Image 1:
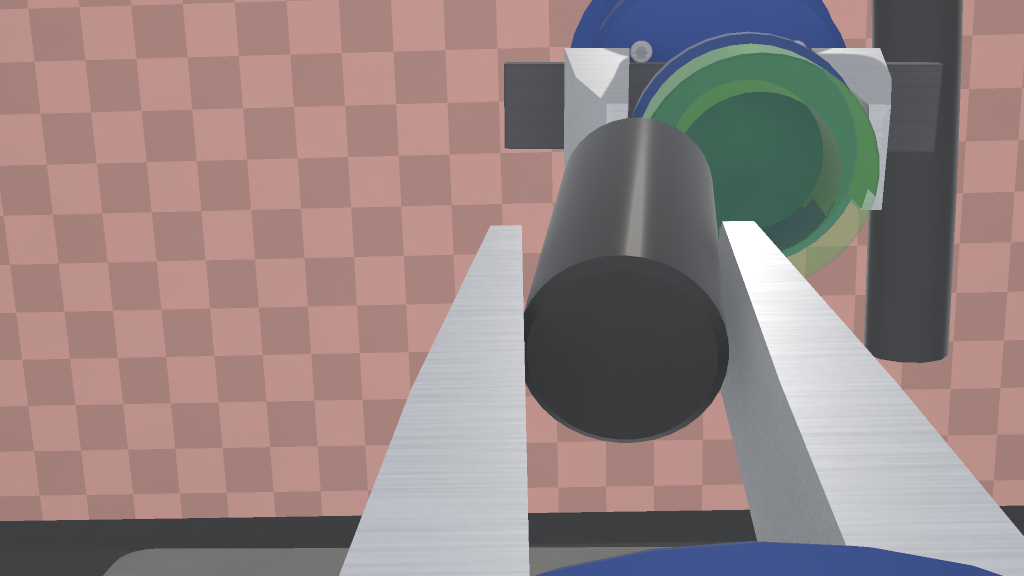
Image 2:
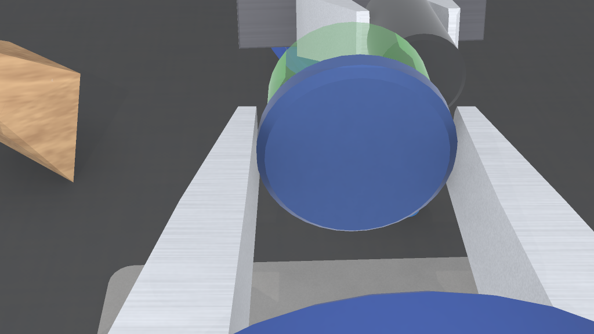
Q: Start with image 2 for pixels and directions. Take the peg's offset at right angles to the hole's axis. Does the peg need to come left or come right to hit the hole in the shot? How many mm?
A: Left, 17.2 mm
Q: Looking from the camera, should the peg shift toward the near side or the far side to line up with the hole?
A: Near side
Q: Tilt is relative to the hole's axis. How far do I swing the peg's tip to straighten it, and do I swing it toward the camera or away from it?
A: 8°, away from the camera
